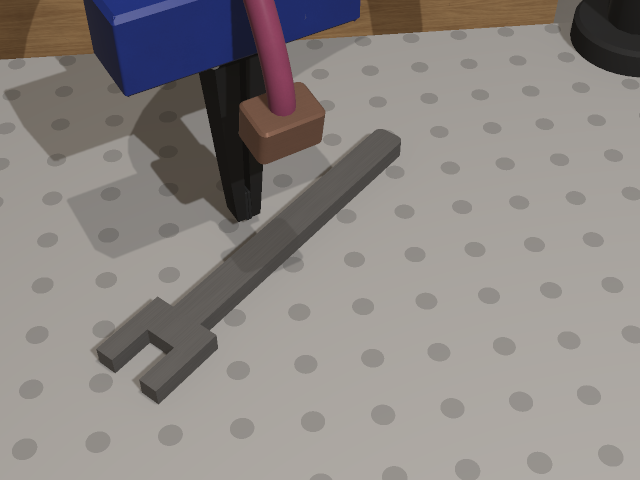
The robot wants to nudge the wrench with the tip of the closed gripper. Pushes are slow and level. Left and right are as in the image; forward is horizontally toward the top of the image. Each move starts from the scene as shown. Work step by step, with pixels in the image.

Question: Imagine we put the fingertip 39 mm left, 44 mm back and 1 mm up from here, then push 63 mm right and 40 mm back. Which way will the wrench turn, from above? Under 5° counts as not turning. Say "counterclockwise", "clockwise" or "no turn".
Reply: Center of mass: (261, 255)
Path: (173, 263) to (278, 316)
Looking along the push, its line passes 34 mm right of the center of mass.
Pushing on the right turns it counterclockwise.
Answer: counterclockwise

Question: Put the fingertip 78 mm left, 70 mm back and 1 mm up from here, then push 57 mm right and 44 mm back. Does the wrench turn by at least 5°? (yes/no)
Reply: Center of mass: (261, 255)
Path: (99, 298) to (191, 361)
Looking along the push, its line passes 82 mm right of the center of mass.
Pushing on the right turns it counterclockwise.
Answer: yes

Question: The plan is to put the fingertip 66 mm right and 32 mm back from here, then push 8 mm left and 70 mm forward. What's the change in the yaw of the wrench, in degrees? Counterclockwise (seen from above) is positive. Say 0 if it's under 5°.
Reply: Center of mass: (261, 255)
Path: (353, 249) to (338, 169)
Looking along the push, its line passes 54 mm right of the center of mass.
Pushing on the right turns it counterclockwise.
Answer: 11
